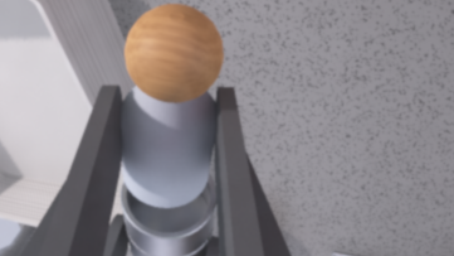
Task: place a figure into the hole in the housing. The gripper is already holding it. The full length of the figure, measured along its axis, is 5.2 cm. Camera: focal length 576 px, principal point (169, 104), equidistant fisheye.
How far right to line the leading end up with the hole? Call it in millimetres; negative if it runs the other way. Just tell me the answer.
0.5

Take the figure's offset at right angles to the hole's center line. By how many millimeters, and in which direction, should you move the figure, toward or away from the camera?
1.8 mm toward the camera

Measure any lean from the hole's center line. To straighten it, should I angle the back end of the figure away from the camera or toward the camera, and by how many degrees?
Toward the camera, 4 degrees

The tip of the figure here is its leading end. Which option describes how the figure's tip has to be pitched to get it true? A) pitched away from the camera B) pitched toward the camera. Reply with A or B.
A

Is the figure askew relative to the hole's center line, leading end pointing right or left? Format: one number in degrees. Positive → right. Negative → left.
-4

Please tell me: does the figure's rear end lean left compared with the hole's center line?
no

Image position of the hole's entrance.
(168, 194)

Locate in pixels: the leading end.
(165, 171)

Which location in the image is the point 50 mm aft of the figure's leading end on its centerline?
(176, 25)

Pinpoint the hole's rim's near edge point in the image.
(170, 232)

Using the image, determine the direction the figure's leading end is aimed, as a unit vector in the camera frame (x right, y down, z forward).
[-0.05, 0.64, 0.77]

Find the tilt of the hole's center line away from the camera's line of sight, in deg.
27°

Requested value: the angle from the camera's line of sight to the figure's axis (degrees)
33°

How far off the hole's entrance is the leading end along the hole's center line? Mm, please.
9.2 mm

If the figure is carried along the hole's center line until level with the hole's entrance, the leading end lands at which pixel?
(166, 188)

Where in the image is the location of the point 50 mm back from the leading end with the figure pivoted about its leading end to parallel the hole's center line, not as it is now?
(159, 38)
